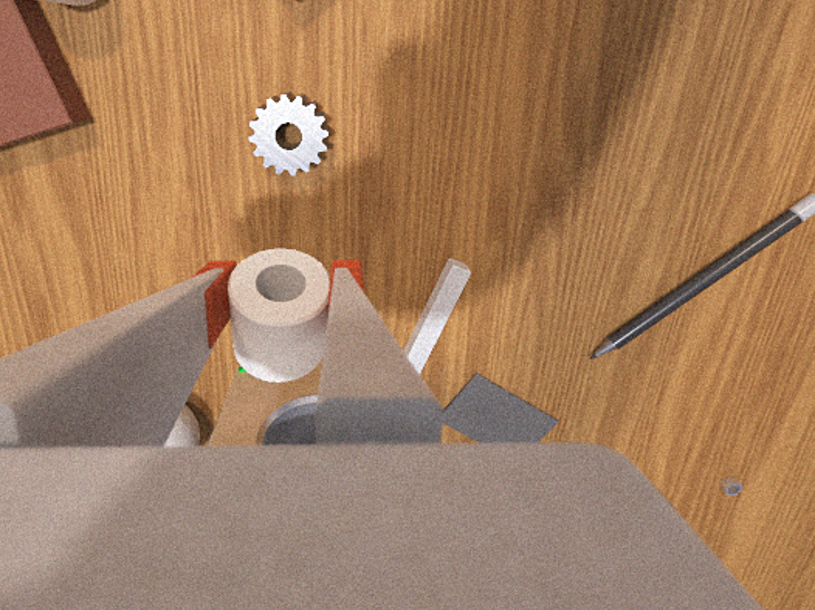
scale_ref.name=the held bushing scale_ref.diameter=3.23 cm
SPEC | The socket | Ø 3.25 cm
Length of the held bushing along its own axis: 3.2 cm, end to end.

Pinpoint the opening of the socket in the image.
(302, 426)

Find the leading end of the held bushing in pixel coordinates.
(279, 342)

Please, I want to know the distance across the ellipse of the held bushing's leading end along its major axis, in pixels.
92

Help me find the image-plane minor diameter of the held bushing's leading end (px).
75

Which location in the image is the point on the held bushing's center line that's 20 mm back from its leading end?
(280, 306)

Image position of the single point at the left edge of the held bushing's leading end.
(234, 352)

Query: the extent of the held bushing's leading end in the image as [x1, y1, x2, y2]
[233, 306, 325, 381]

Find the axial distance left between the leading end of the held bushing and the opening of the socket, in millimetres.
38.9

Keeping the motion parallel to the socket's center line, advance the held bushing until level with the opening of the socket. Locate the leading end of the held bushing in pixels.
(307, 428)

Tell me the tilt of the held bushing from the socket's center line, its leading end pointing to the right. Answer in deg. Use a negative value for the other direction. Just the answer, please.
-11

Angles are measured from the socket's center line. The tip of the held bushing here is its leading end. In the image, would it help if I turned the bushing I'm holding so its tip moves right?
Yes

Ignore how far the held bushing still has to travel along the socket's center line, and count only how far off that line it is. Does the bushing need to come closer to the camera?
No.

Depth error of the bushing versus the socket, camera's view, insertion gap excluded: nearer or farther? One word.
nearer

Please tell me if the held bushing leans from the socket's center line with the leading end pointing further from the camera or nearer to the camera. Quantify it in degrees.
28° further

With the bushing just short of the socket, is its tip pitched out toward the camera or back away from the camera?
Back away from the camera
